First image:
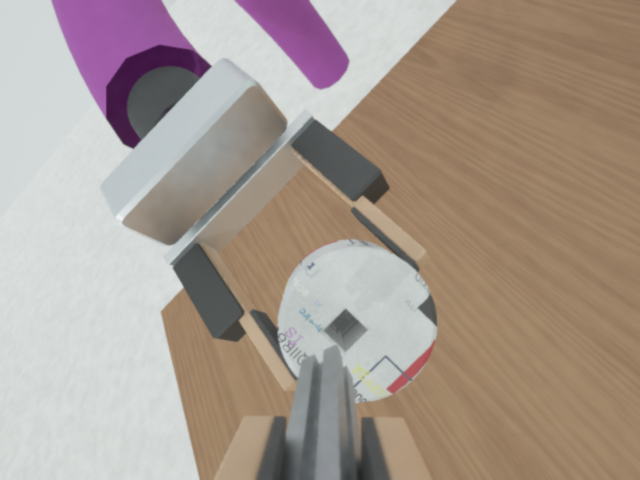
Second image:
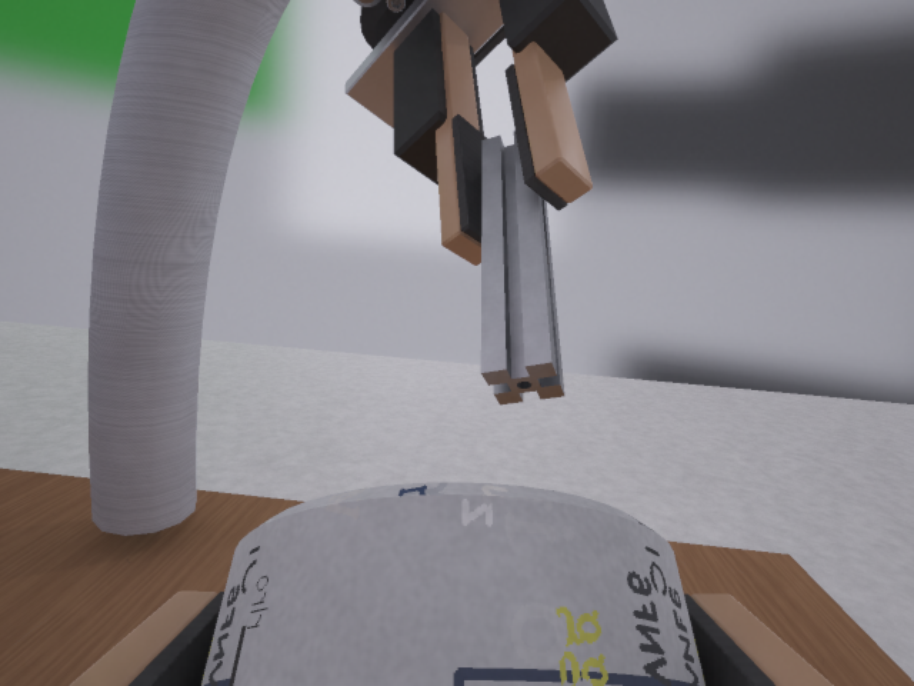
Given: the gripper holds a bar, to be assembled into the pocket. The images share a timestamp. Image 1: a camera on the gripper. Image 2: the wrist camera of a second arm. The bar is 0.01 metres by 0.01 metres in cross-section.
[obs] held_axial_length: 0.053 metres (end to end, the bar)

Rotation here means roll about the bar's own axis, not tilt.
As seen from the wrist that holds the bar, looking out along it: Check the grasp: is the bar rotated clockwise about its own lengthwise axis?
No
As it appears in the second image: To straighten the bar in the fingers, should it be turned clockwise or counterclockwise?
Counterclockwise
